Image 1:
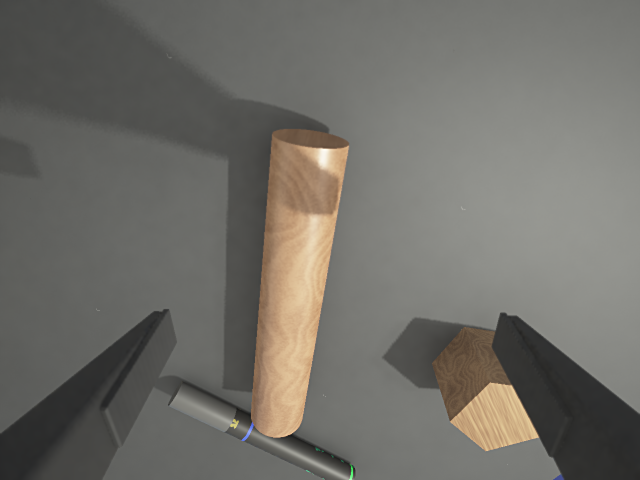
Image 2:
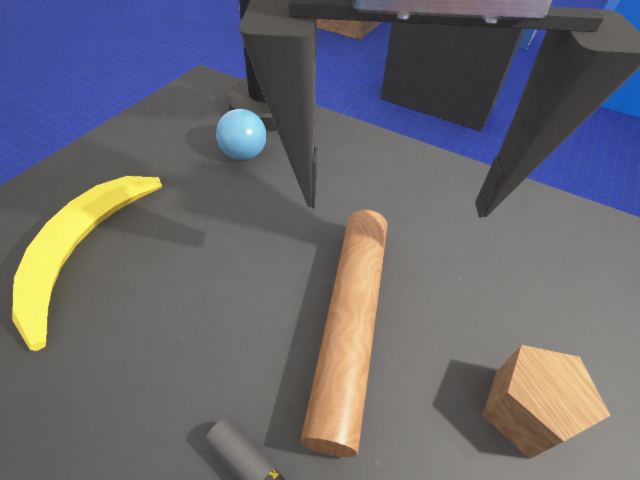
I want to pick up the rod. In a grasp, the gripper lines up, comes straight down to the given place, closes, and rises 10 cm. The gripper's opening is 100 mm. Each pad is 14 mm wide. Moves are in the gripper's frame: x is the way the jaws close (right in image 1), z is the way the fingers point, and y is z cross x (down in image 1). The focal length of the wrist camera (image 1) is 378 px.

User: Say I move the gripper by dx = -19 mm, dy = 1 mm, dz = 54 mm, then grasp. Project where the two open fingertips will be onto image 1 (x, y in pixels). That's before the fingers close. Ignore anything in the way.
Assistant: (178, 246) and (404, 248)

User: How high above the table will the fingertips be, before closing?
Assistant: 28 mm

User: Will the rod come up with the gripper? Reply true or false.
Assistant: false

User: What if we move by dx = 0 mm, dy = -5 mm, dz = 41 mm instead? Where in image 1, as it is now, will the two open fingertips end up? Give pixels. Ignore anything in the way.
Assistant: (209, 250) and (458, 252)

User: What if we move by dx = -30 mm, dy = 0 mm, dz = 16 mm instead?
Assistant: (106, 295) and (388, 298)
